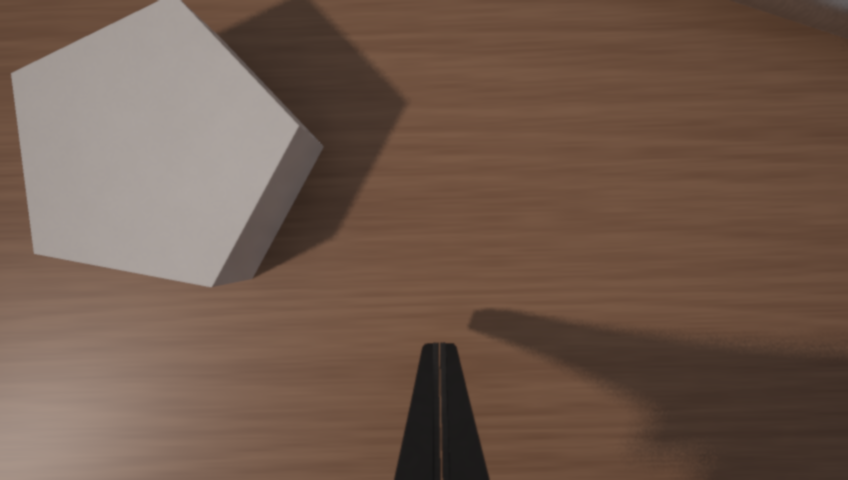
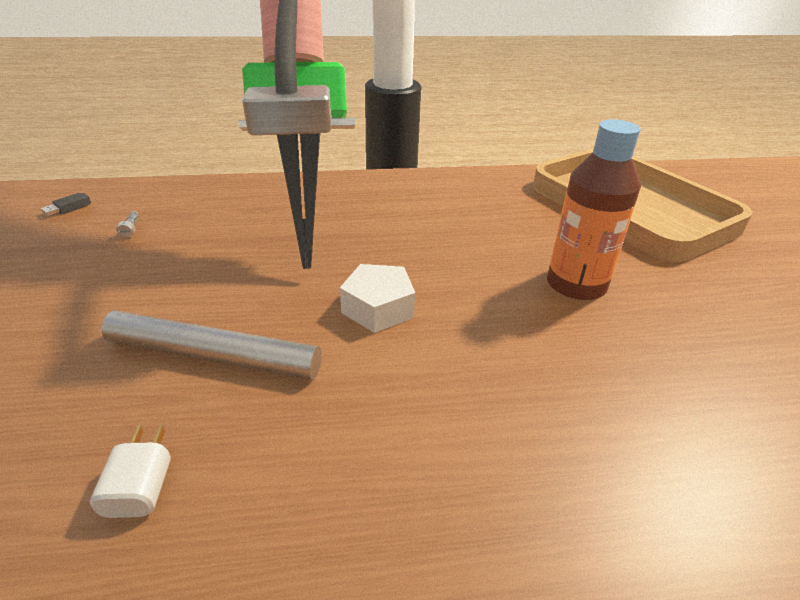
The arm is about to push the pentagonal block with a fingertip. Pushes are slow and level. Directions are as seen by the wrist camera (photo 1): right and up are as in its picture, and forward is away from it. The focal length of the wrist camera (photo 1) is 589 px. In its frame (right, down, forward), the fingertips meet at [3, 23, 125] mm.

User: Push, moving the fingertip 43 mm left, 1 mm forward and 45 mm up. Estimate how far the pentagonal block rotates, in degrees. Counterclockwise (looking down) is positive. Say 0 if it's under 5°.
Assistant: 17

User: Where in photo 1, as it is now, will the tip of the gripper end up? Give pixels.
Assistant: [237, 139]
